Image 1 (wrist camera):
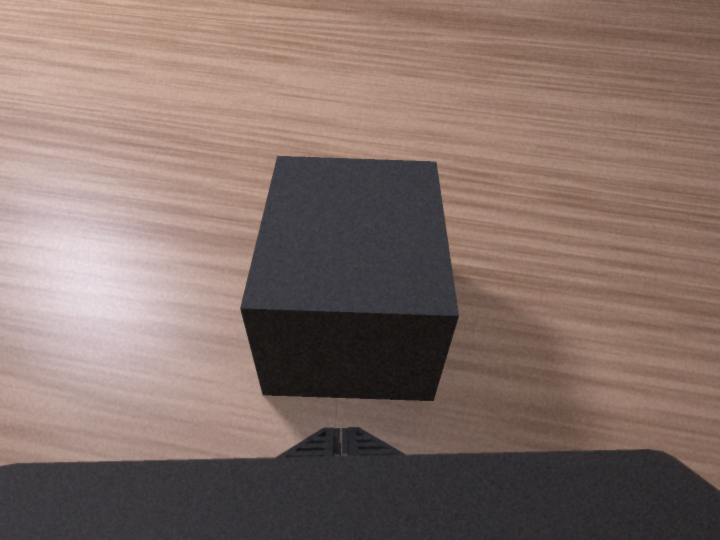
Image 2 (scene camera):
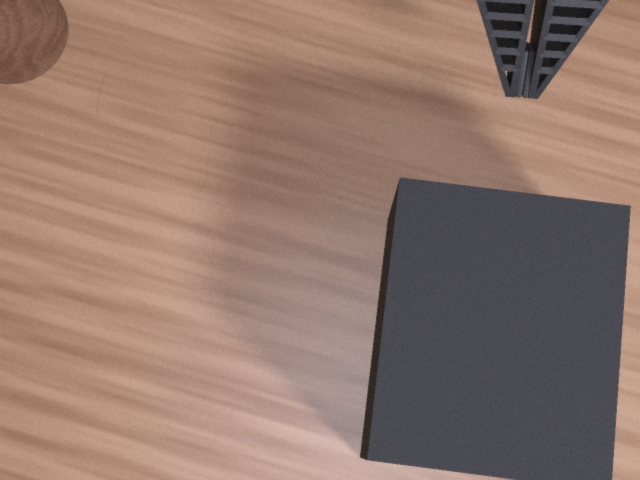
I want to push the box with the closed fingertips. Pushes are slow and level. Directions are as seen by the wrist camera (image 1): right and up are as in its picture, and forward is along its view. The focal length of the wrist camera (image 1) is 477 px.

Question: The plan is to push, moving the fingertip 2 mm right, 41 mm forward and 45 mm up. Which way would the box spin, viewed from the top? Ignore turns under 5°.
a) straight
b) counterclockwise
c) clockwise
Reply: a
